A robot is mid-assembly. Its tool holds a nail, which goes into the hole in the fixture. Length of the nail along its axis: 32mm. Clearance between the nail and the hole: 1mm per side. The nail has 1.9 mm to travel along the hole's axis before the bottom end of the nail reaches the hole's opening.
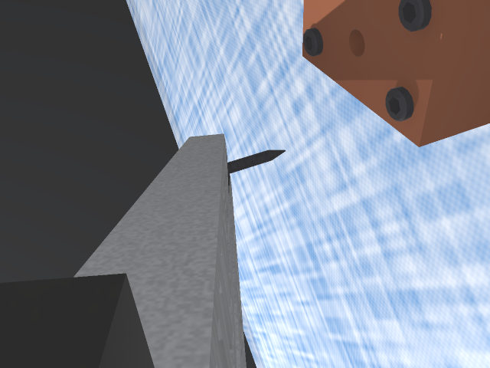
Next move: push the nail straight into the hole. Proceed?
Not yet. Shift the nail 0.0175 m up in the image and 0.0411 m toward the camera. Then guide it straight in.
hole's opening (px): [356, 43]
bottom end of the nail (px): [285, 150]
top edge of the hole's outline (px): [353, 29]
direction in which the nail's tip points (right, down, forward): [0.91, -0.29, 0.29]
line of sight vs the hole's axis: 57°
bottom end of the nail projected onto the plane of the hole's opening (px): [291, 148]
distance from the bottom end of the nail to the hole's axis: 0.0446 m
